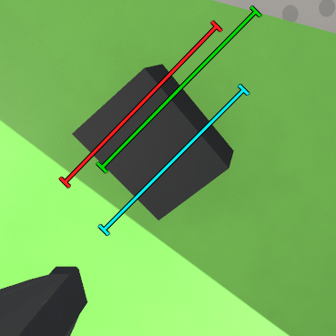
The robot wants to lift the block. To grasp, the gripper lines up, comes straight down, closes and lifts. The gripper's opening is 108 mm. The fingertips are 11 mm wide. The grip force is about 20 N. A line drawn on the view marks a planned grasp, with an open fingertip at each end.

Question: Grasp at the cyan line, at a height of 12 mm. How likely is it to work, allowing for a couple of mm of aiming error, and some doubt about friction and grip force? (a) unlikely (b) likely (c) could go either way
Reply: b
